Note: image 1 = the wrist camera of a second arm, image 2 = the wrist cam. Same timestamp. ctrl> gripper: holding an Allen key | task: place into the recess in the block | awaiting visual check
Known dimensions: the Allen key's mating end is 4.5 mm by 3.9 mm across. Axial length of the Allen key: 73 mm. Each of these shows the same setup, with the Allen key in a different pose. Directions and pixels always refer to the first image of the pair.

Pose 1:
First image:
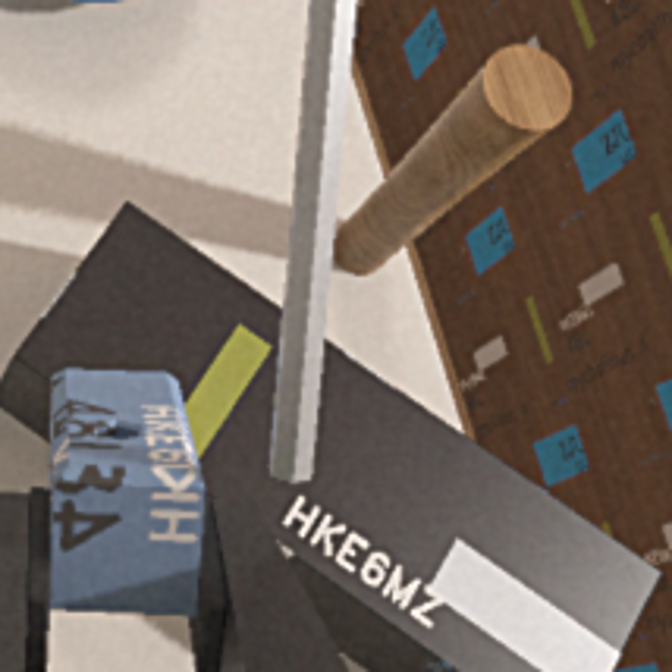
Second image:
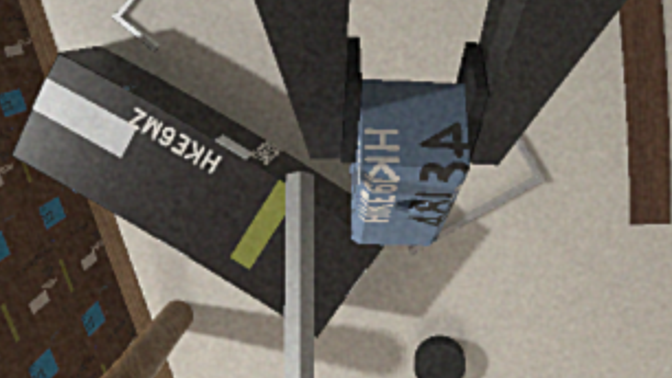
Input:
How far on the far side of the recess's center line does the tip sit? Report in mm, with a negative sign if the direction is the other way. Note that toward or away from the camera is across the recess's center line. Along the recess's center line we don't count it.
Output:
-8.9
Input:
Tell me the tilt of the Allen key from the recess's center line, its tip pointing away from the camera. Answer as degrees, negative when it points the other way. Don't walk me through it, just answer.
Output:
0
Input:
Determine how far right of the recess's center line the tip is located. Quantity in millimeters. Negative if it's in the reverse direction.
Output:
18.2
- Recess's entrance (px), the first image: (118, 429)
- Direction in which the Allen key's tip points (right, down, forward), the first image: [-0.03, 0.96, 0.27]
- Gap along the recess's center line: 0.1 mm

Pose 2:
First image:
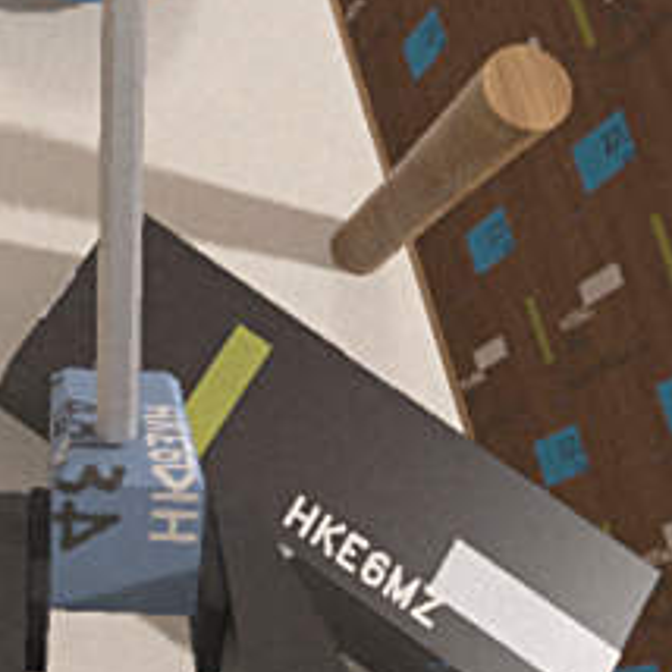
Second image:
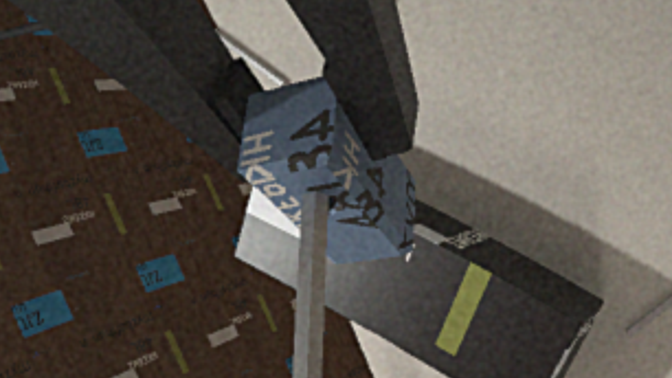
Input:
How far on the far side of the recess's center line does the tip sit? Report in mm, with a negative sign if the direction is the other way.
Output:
-3.1
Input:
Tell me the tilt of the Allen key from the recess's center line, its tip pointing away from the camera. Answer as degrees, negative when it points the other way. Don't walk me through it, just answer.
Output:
-1
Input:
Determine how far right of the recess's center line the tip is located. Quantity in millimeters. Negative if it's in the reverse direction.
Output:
-0.1
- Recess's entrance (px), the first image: (118, 429)
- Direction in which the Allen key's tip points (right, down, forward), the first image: [0.00, 0.97, 0.25]
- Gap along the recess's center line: 0.2 mm

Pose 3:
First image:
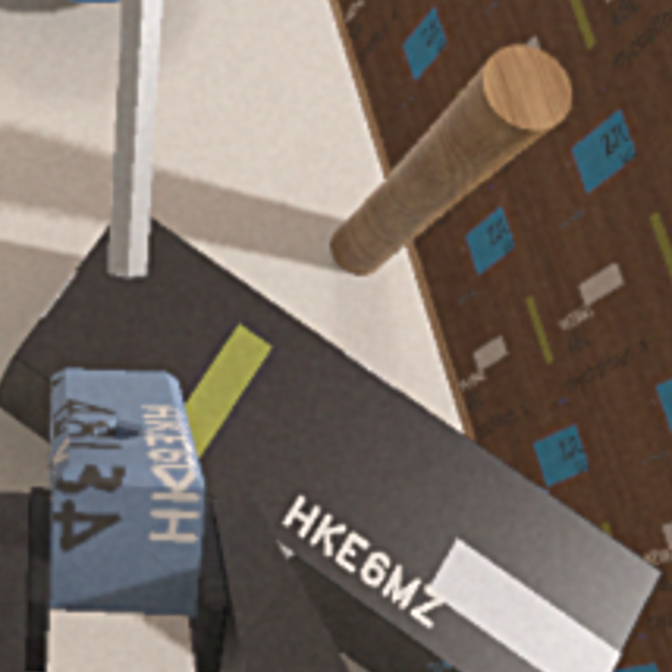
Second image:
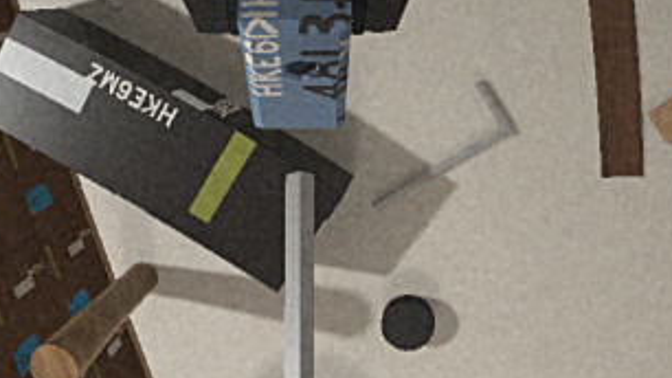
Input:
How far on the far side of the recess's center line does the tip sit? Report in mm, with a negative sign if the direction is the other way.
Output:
0.0
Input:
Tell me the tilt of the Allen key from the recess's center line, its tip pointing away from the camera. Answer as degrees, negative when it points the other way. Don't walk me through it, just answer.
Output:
0
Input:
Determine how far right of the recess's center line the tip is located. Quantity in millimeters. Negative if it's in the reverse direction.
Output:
0.0
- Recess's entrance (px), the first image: (118, 429)
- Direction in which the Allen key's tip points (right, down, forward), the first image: [-0.03, 0.96, 0.27]
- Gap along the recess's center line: 17.8 mm
